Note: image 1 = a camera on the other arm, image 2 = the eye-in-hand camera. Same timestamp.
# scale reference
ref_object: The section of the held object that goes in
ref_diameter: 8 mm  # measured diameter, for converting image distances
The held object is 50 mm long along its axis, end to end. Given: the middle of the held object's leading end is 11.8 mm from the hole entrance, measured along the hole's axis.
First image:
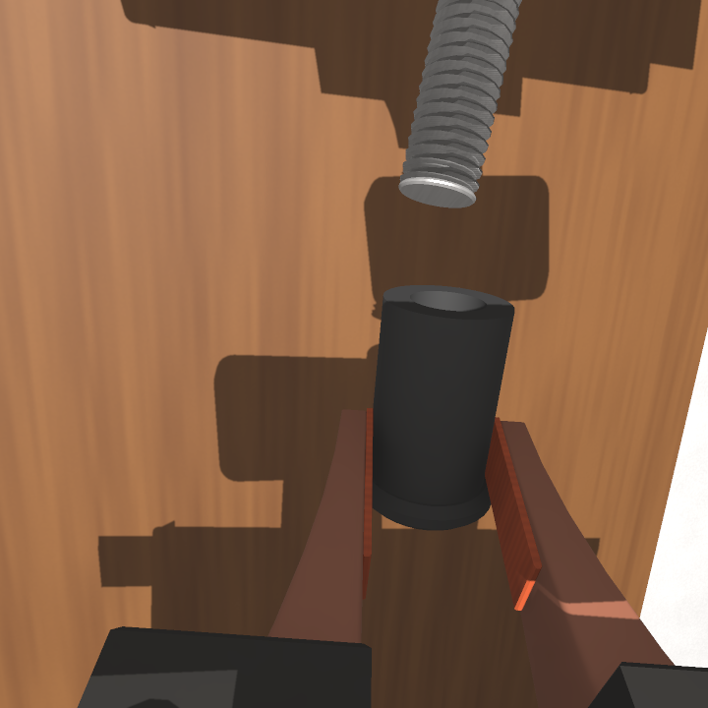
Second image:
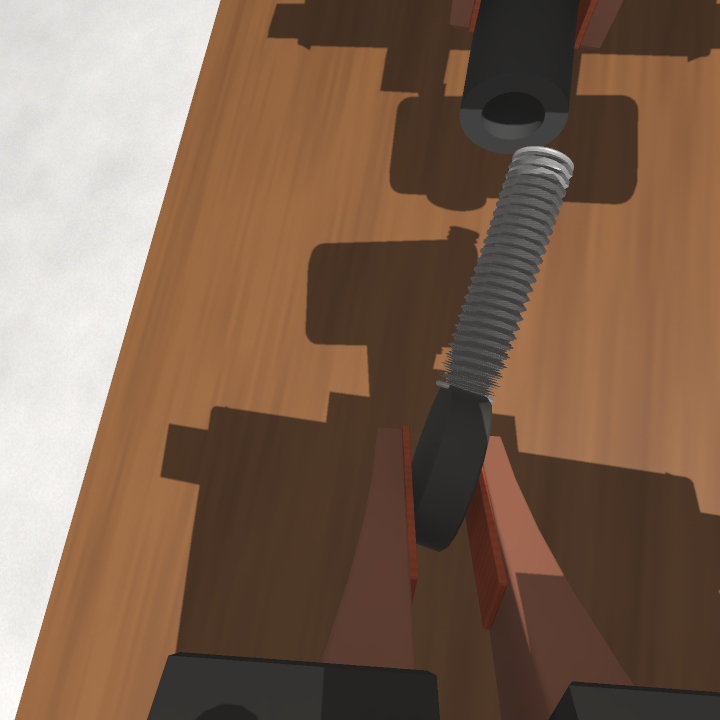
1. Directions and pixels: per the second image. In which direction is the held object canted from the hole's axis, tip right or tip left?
Right

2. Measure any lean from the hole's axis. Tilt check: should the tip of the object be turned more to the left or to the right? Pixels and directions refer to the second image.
left

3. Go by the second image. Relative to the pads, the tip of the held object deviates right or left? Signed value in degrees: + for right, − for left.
14

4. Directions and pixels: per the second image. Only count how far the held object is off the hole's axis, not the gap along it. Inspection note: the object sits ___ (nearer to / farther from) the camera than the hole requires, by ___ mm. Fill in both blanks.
Nearer to, 4.7 mm

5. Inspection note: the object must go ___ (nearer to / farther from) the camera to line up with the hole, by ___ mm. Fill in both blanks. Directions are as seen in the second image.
Farther from, 4.7 mm

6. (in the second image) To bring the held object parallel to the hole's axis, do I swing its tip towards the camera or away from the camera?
Away

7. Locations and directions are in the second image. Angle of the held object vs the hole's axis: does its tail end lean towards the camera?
No

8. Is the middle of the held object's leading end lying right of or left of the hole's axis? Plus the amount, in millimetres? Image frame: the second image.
4.7 mm right

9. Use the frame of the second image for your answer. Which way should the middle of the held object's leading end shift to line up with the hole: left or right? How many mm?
4.7 mm left
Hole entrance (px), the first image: [448, 300]
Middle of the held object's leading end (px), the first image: [436, 196]
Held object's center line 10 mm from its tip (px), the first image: [458, 94]
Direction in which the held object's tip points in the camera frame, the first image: [-0.21, 0.98, 0.06]
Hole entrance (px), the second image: [512, 117]
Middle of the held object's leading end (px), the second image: [543, 160]
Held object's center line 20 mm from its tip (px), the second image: [493, 309]
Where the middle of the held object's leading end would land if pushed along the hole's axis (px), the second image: [551, 89]
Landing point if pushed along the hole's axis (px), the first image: [422, 311]

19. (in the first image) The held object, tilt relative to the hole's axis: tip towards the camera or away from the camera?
Towards

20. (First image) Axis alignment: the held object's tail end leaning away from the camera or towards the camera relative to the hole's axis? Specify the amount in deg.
18° away
